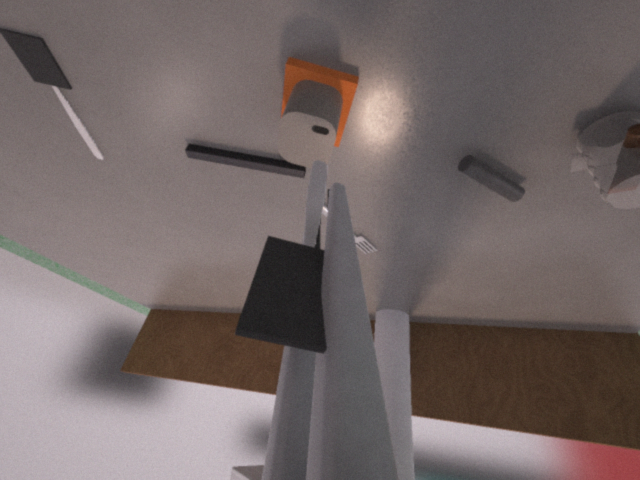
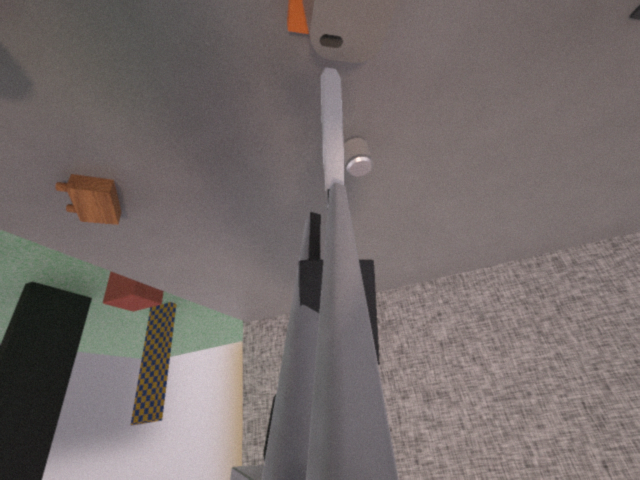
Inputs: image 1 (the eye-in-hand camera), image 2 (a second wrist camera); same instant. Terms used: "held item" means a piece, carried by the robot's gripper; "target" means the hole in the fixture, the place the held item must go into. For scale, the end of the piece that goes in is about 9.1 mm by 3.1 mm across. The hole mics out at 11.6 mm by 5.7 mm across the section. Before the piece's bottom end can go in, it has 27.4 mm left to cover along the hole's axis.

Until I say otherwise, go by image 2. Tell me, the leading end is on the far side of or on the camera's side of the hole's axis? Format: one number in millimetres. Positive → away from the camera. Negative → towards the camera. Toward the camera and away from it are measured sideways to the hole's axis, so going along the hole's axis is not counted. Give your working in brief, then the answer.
Image 2: leading end at [330, 69], hole at [331, 41]
Image 1: leading end at [320, 162], hole at [320, 130]
Let g be the gap along the axis, d the offset away from image 2's camera, and s the offset to the right in image 2
s ≈ -3.8 mm
In image 2 it looks 9.7 mm out along the axis: 0.46 g + 0.89 d + 0.02 s = 9.7
In image 1 it looks 17.4 mm out along the axis: 0.61 g - 0.69 d + 0.39 s = 17.4
Solving: g = 27.4 mm, d = -3.2 mm
=> -3.2
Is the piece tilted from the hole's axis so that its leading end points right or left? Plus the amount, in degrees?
11 degrees right
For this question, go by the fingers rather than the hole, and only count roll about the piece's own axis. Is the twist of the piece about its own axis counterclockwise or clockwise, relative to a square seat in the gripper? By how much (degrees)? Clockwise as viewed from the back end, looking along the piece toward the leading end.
12 degrees counterclockwise
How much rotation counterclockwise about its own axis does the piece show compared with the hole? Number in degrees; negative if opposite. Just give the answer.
-3
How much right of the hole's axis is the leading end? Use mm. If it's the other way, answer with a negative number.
-3.8
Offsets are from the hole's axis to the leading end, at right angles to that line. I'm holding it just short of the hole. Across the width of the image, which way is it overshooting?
To the left.
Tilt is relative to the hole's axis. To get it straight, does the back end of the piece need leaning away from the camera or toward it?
Toward the camera
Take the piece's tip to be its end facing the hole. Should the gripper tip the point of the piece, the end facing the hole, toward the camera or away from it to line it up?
Away from it
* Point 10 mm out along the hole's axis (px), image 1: [317, 140]
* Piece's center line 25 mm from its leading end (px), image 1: [318, 180]
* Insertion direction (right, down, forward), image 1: [0.15, -0.82, 0.56]
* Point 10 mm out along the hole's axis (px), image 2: [334, 52]
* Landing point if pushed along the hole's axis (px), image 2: [322, 37]
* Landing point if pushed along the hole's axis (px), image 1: [327, 133]
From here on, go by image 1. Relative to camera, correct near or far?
Near
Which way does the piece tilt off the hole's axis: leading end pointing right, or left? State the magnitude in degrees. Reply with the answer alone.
1 degree left
